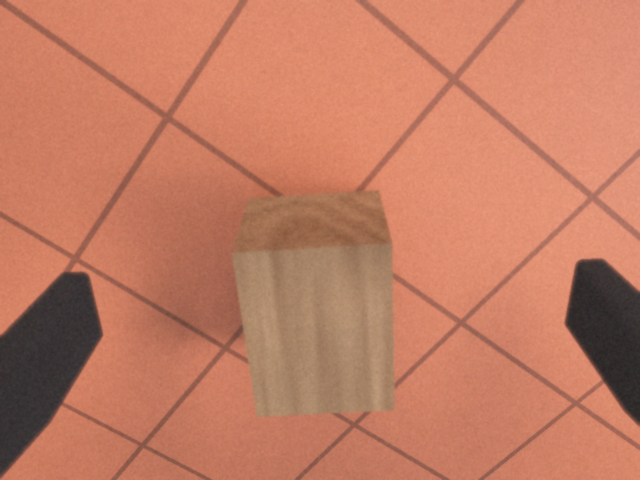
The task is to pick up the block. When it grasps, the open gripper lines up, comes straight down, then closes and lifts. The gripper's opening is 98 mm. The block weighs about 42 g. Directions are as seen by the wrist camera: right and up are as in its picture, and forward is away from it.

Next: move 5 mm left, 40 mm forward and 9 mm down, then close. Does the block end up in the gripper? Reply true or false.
true
